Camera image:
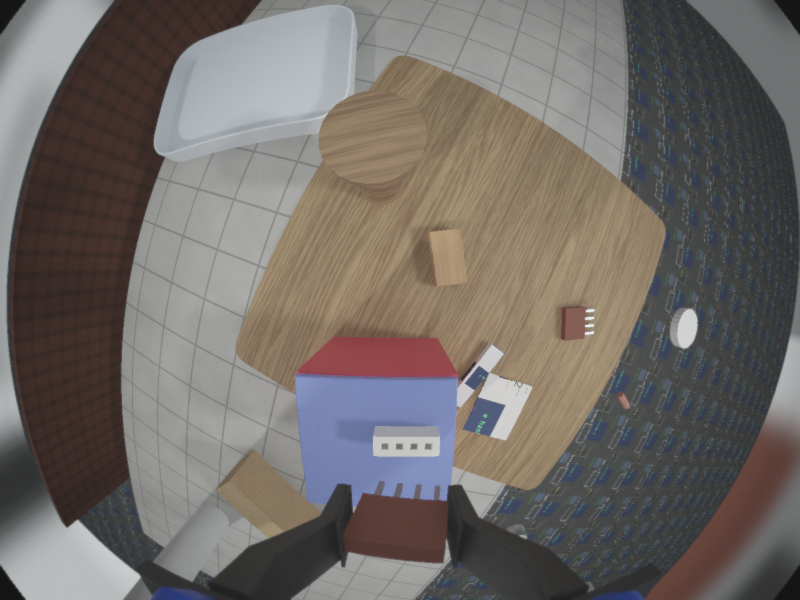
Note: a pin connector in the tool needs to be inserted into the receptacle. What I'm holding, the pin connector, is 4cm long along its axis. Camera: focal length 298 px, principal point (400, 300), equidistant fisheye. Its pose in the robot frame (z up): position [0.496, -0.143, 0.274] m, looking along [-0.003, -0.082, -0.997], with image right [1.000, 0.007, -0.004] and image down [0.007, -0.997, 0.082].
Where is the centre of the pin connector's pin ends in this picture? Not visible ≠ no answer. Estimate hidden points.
(409, 485)
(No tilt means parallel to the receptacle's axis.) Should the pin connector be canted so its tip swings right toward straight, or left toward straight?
Left
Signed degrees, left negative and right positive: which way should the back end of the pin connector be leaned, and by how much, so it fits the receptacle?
+9°
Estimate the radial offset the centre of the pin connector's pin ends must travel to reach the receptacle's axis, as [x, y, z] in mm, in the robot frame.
[-0.7, -1.2, 0.1]
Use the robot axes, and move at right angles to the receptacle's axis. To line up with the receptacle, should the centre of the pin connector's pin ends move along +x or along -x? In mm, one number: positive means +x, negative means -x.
-0.7
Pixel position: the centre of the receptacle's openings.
(406, 447)
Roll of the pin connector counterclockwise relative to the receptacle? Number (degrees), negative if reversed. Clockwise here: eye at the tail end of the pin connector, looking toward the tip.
0
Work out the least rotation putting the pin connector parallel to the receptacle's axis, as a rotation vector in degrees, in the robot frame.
[-2, 9, -1]
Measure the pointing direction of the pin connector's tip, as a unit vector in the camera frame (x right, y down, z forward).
[0.16, -0.02, 0.99]
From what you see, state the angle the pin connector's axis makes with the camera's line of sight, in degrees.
38
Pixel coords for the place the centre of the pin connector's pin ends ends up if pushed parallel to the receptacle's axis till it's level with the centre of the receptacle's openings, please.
(407, 445)
